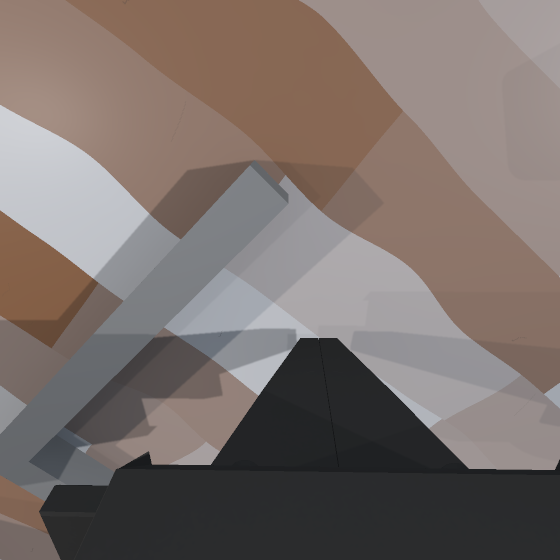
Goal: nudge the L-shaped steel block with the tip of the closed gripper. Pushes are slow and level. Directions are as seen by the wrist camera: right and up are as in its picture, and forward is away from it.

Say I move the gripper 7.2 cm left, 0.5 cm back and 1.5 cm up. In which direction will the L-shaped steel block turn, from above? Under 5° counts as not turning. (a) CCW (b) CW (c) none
a

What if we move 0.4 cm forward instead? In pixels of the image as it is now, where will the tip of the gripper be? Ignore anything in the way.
(316, 344)
